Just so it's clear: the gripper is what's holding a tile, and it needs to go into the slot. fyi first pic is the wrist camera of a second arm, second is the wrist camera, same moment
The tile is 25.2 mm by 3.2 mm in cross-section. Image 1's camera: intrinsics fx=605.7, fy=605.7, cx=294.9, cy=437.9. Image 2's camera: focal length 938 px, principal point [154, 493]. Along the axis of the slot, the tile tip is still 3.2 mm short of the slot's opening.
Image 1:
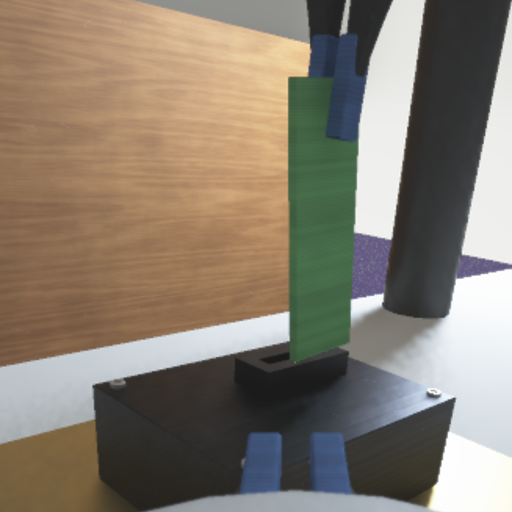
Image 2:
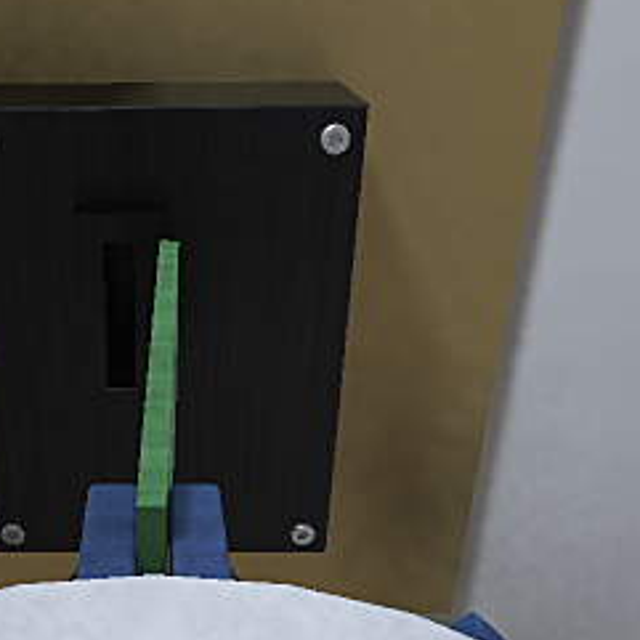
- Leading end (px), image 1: [320, 351]
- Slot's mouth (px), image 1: [294, 354]
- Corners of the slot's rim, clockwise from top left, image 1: [258, 359], [316, 345], [327, 349], [269, 364]
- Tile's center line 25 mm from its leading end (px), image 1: [322, 274]
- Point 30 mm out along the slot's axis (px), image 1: [301, 263]
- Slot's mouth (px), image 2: [120, 318]
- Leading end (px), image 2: [168, 309]
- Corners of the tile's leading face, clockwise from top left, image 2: [160, 240], [178, 240], [177, 372], [160, 371]
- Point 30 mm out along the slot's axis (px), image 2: [111, 384]
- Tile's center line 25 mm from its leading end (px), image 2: [164, 375]
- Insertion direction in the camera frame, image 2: [0.02, -0.50, 0.87]
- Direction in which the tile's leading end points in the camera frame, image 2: [0.04, -0.58, 0.82]
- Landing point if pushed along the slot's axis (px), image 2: [169, 303]
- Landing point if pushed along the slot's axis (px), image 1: [319, 360]
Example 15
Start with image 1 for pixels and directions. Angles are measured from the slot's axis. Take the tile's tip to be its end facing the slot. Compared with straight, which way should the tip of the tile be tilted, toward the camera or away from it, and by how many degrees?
Toward the camera, 3.0°
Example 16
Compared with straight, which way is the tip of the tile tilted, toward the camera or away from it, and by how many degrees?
Away from the camera, 3.0°
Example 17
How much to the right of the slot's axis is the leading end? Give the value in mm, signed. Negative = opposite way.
8.6
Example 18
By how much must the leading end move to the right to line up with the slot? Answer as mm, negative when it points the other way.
-8.6
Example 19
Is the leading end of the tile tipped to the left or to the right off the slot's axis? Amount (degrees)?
4.6° right
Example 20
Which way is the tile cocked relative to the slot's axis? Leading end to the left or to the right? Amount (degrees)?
4.6° right
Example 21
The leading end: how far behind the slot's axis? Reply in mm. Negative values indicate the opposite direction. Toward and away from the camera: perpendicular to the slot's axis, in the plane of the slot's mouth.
-3.9
